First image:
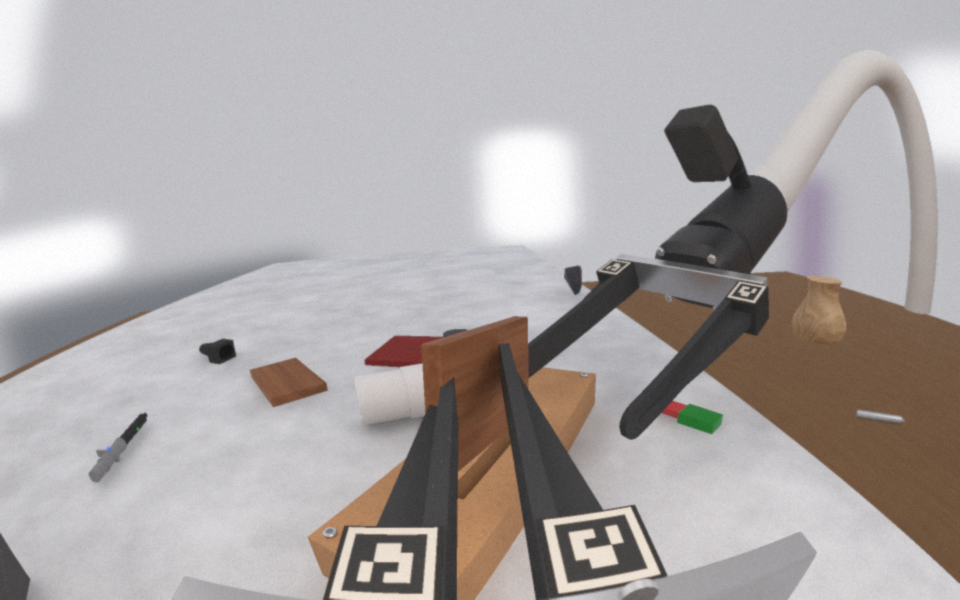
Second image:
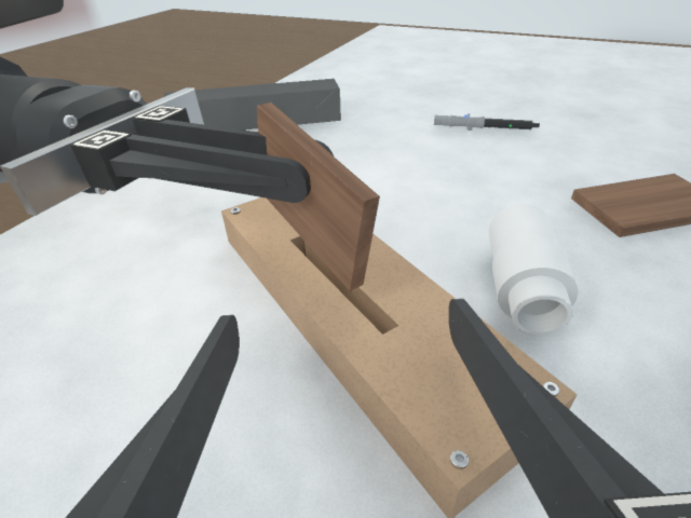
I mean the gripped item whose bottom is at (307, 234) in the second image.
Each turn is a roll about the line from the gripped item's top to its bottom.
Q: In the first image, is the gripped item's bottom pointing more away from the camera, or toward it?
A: Away
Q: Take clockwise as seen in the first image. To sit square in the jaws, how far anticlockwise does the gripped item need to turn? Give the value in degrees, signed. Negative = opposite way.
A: 27
